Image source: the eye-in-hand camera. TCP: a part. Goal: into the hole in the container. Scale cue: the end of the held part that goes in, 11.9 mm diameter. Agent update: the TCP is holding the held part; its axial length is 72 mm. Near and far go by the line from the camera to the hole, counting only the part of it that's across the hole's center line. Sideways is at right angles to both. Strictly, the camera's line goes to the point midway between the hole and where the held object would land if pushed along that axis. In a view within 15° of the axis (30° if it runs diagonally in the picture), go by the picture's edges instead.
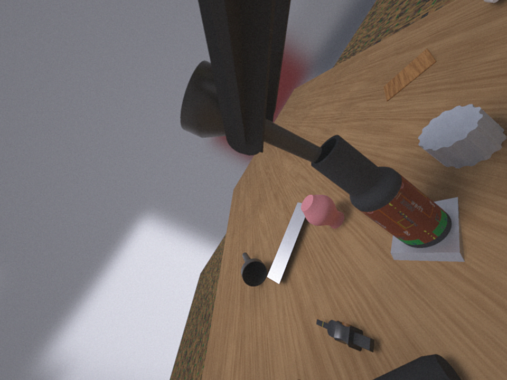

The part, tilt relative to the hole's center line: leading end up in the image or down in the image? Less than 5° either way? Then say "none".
up

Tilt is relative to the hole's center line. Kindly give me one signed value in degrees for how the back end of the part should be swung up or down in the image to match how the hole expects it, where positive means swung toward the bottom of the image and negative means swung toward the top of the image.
-11°

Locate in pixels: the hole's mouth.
(324, 151)

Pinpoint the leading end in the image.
(316, 155)

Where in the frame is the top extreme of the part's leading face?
(321, 147)

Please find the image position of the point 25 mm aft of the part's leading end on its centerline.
(277, 136)

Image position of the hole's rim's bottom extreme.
(314, 162)

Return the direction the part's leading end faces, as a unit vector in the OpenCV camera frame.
[0.91, 0.39, 0.14]

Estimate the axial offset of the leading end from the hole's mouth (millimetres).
1.6

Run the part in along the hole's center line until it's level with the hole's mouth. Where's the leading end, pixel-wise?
(318, 156)

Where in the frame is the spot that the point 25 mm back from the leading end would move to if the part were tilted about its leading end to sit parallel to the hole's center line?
(281, 128)
